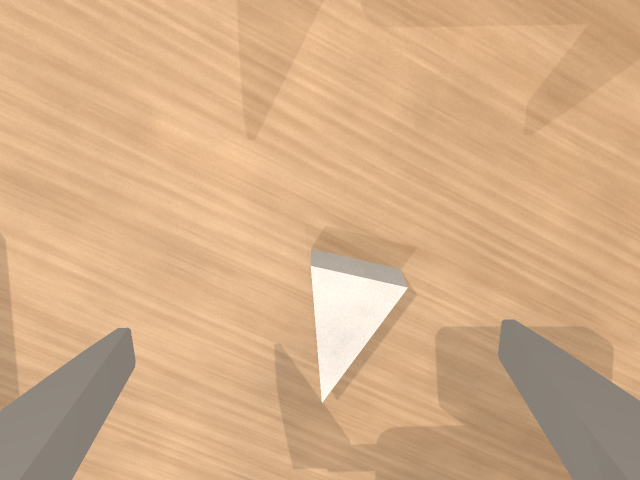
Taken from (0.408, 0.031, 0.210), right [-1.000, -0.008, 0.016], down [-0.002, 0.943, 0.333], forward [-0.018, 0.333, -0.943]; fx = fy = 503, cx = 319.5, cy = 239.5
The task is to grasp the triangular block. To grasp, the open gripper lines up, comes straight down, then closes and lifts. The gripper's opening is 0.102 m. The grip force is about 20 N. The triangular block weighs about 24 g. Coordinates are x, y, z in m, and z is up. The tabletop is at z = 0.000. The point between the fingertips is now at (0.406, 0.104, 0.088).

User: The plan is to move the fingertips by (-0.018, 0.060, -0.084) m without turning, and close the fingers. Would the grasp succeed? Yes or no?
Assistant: Yes

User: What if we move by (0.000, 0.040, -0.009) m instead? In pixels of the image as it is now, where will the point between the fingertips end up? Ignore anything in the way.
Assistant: (316, 437)

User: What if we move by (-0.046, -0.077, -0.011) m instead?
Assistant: (503, 47)

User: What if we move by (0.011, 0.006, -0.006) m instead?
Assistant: (278, 348)

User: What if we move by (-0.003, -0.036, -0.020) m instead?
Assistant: (326, 197)
